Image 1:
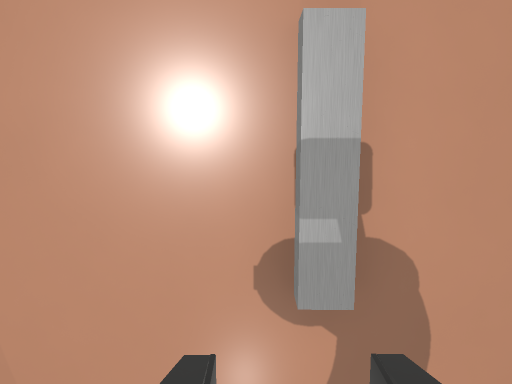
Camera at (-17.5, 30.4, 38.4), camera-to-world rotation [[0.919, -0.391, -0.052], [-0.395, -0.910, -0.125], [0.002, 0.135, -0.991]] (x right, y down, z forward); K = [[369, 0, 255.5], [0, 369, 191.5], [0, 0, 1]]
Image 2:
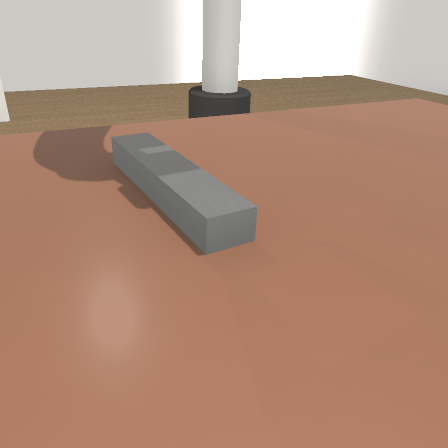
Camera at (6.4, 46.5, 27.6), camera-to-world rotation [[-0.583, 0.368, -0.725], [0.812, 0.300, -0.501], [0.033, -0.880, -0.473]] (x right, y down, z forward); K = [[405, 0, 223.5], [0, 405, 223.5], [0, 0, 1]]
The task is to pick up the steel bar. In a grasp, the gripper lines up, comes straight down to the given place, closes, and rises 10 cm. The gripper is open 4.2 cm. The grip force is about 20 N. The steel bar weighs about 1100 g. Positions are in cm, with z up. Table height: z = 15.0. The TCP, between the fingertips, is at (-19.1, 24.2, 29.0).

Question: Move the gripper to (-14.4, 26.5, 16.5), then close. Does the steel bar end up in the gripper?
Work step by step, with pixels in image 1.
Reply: Open fingertips: (293, 181) and (363, 180)
Their height above the table: 1.5 cm
Way in: clear.
The fingers overlap it by 0.8 cm from their tips.
Width at the pads: 3.3 cm
Once gripped, the pads press on it head-on.
Weight: about 1100 g
Center of mass: (326, 165), 0.9 cm horizontally from the middle of where it's gripped
The pads can hold that.
Answer: Yes.
